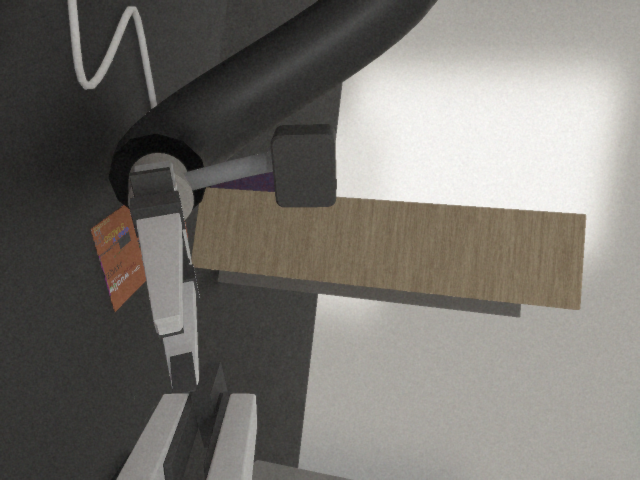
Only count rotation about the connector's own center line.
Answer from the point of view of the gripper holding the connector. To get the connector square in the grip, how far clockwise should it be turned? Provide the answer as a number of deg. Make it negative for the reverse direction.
7.4
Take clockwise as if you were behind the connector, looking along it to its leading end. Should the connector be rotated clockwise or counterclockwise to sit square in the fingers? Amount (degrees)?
clockwise, 7.4°
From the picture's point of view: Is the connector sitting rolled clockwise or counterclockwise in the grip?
counterclockwise
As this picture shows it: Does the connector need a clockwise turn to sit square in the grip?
yes
